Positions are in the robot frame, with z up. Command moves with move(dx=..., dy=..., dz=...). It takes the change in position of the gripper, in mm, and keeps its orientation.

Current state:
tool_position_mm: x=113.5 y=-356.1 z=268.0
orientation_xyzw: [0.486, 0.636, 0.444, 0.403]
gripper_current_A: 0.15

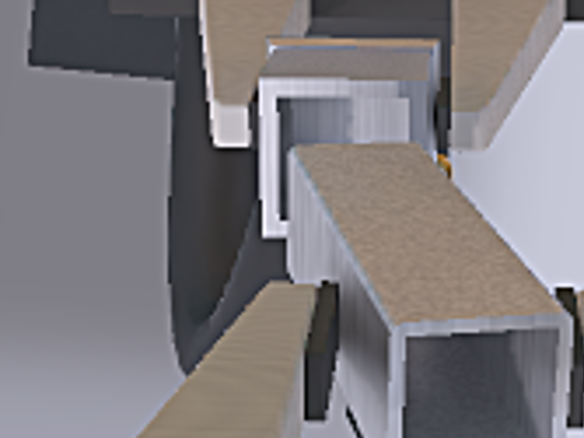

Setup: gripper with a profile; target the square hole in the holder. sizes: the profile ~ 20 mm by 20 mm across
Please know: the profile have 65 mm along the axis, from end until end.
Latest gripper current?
0.15 A
